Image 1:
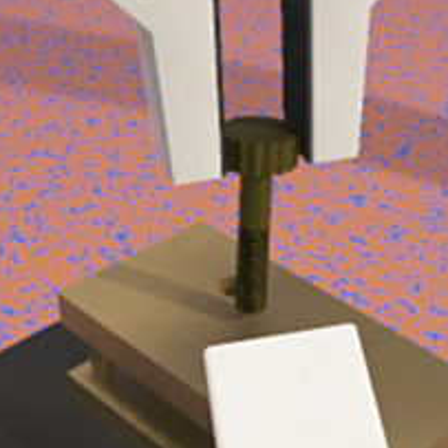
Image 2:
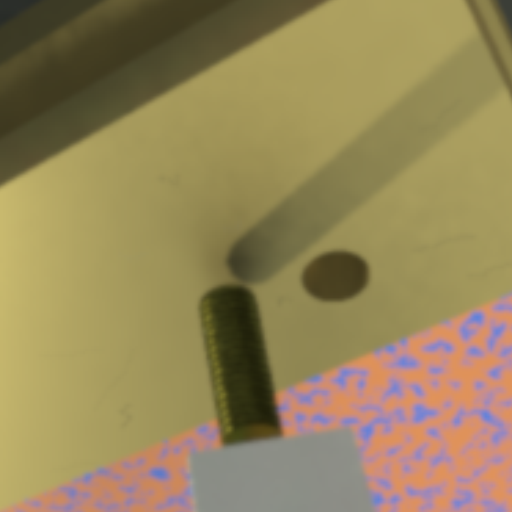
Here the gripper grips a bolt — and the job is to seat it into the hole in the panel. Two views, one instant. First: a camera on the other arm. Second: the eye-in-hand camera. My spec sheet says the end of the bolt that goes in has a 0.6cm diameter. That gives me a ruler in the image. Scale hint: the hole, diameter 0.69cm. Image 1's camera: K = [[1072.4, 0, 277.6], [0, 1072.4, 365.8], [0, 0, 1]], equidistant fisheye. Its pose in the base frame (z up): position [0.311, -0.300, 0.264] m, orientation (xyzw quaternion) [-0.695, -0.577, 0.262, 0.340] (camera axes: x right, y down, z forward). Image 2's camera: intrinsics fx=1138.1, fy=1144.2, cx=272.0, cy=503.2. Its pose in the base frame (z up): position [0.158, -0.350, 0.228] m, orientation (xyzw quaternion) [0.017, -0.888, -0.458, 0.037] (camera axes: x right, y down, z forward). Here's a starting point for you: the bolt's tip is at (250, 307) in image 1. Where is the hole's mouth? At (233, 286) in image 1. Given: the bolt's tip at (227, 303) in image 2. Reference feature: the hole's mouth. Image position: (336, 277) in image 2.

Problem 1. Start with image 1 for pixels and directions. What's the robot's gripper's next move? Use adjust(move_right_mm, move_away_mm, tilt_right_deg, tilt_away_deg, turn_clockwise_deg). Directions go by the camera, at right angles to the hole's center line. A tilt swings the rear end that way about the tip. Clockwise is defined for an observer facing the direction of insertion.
adjust(-3.2, 10.4, -1, -7, 0)
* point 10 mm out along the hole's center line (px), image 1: (233, 242)
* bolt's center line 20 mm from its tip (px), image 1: (254, 208)
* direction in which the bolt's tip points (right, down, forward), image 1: [-0.05, 0.84, 0.54]
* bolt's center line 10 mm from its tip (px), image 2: (242, 382)
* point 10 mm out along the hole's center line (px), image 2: (344, 351)
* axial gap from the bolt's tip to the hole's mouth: 2 mm
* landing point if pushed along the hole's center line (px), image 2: (226, 285)
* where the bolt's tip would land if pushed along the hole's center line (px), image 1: (250, 318)
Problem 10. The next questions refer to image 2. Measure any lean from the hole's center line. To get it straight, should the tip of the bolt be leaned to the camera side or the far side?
Lean it 3° to the far side.
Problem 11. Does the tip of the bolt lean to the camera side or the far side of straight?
It leans to the camera side, by 3°.
